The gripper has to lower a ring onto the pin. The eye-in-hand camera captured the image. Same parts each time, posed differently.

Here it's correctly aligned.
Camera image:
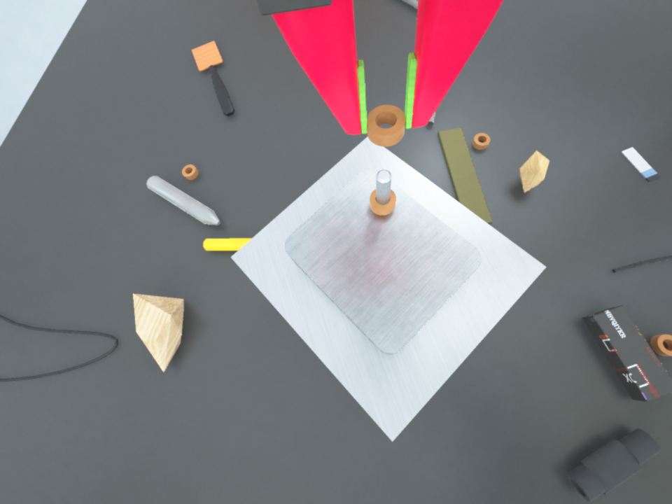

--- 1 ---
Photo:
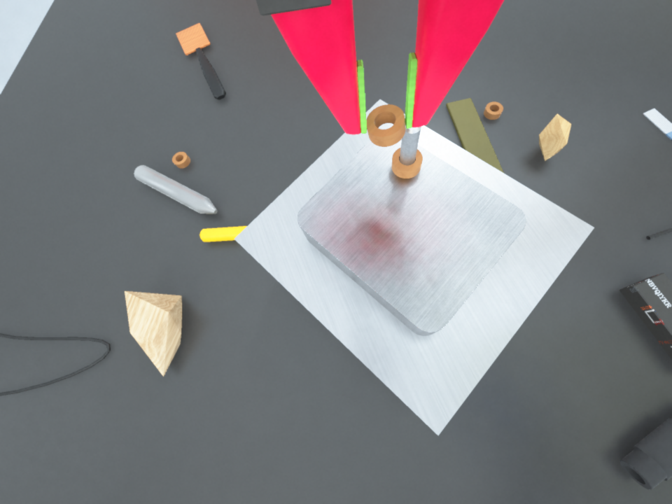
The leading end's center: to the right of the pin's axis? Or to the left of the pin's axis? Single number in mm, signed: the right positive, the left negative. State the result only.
-9.8
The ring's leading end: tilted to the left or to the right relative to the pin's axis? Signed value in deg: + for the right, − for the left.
8
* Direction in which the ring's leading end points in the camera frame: [0.25, 0.31, 0.92]

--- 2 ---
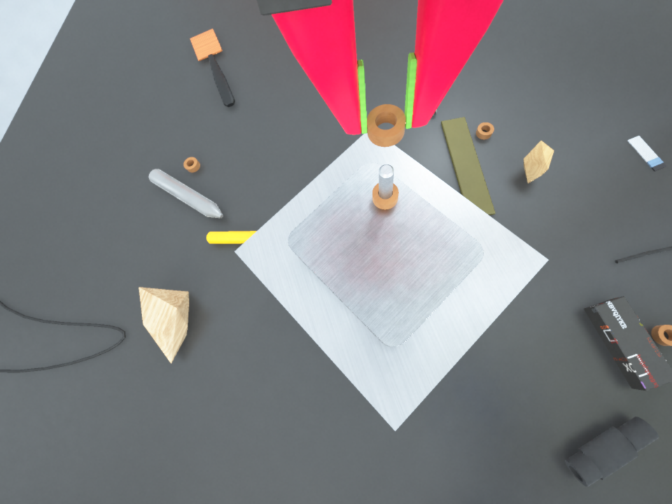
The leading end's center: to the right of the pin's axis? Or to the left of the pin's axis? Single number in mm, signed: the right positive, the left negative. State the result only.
-0.9
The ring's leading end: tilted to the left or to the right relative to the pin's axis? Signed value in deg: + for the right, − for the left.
0
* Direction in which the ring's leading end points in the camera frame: [0.13, 0.27, 0.95]

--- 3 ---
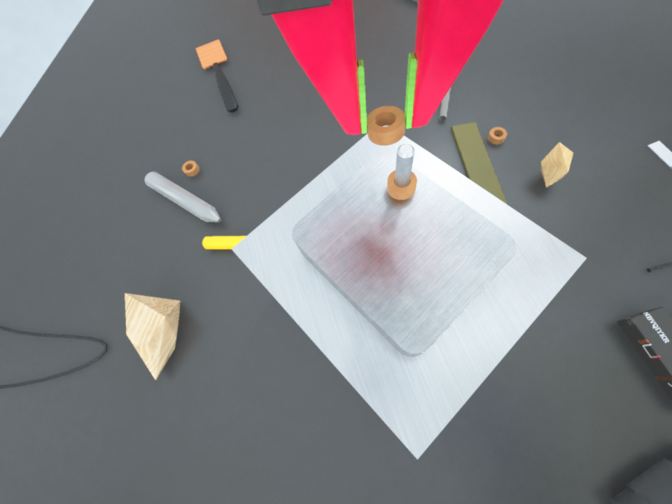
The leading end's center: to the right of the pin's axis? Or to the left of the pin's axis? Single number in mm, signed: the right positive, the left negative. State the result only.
-8.4
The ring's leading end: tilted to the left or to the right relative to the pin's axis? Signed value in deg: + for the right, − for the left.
5
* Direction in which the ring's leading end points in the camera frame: [0.18, 0.47, 0.86]

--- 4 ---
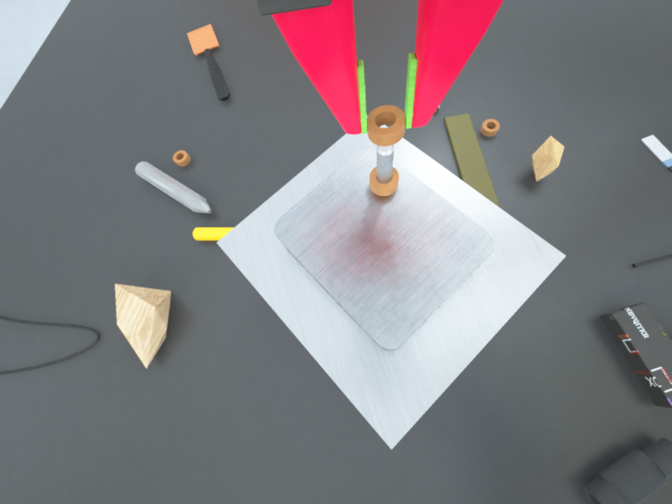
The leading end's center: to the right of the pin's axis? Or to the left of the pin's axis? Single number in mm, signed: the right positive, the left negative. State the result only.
0.1
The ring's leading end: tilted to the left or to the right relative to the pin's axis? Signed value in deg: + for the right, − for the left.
4
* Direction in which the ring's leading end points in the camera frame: [0.18, 0.39, 0.90]

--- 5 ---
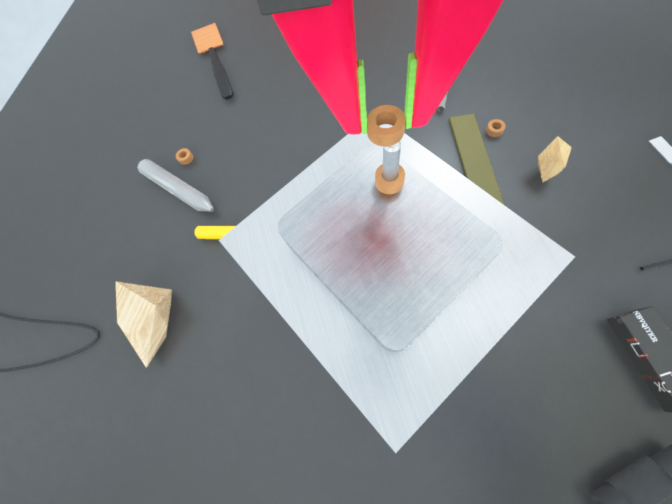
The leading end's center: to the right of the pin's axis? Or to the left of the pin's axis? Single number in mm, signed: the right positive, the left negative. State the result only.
-2.9
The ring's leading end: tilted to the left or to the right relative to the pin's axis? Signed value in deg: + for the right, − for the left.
0
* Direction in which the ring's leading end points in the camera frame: [0.11, 0.37, 0.92]

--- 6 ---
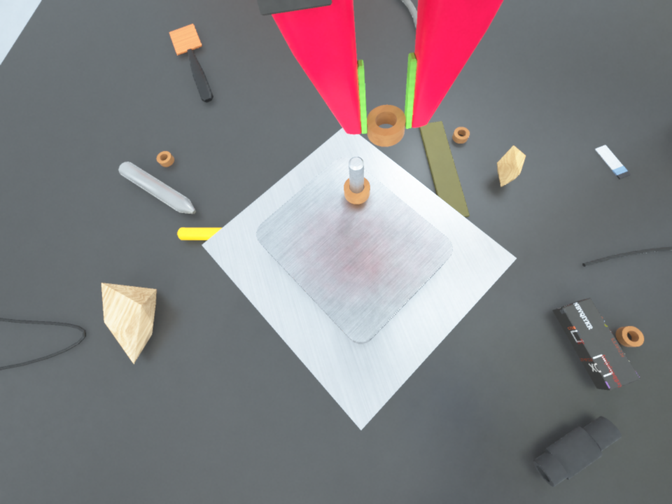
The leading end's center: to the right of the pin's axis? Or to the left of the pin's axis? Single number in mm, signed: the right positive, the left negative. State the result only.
11.9
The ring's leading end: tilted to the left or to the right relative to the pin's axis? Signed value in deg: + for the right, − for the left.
3
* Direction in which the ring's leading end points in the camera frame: [0.11, 0.35, 0.93]

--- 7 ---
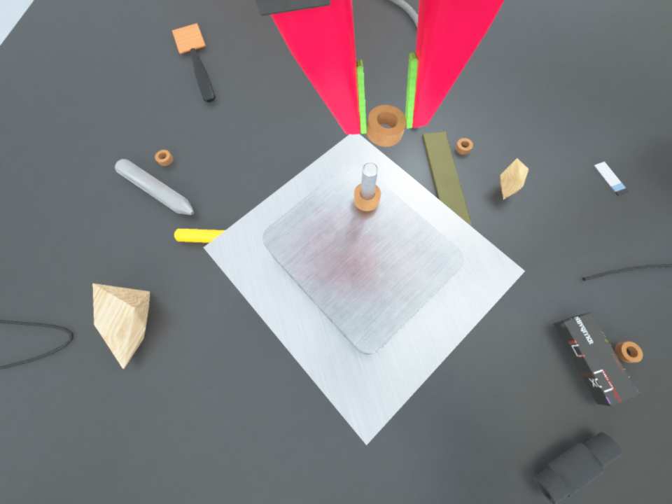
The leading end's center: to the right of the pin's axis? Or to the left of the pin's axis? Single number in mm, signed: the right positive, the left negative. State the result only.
3.7
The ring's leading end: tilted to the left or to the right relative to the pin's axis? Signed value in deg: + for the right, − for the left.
-6
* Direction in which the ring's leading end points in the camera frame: [-0.08, 0.36, 0.93]
